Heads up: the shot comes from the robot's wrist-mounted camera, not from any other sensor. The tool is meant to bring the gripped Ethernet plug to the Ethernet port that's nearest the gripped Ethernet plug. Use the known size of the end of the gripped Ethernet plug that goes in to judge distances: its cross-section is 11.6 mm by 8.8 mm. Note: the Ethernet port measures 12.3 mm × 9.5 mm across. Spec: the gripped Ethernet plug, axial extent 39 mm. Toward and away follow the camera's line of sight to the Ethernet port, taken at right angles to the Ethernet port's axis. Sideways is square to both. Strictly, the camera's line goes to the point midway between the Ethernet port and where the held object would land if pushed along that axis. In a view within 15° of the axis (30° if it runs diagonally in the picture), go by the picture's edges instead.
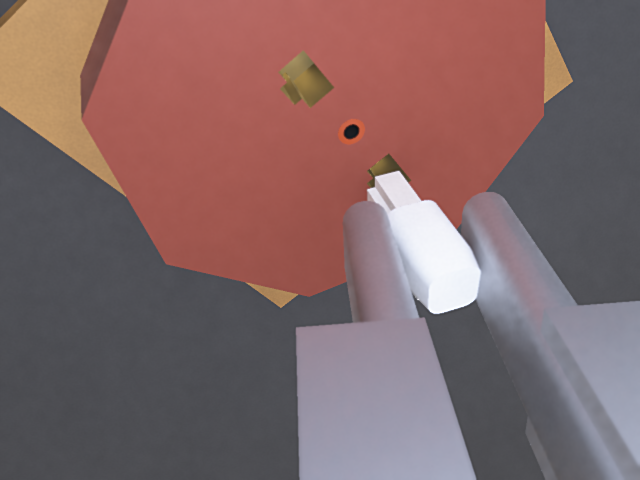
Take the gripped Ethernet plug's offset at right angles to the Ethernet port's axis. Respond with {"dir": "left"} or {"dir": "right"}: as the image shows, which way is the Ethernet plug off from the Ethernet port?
{"dir": "left"}

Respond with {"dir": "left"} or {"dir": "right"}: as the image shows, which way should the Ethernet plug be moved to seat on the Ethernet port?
{"dir": "right"}

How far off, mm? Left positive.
3 mm

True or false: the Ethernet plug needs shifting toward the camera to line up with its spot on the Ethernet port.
True

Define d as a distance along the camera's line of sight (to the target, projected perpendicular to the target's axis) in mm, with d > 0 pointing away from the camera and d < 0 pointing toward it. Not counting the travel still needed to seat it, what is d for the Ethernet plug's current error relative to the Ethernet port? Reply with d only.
1

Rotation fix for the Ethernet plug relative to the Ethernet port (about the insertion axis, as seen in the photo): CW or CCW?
CCW

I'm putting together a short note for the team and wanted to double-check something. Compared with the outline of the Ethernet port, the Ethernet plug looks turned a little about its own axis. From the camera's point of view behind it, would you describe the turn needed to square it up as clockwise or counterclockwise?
Counterclockwise

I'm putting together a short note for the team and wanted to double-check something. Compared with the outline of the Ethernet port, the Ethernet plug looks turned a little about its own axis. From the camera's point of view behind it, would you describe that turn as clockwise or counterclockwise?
Clockwise
